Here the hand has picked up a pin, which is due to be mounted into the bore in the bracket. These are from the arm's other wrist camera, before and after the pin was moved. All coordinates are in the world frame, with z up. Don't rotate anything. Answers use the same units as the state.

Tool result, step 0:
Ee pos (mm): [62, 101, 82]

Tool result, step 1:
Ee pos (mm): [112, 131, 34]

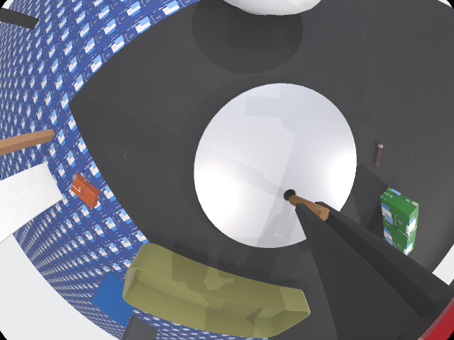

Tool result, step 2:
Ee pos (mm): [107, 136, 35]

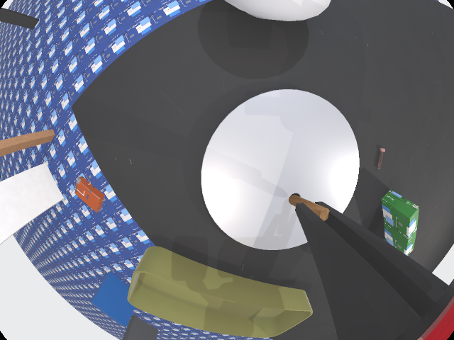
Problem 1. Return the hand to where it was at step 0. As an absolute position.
[62, 101, 82]
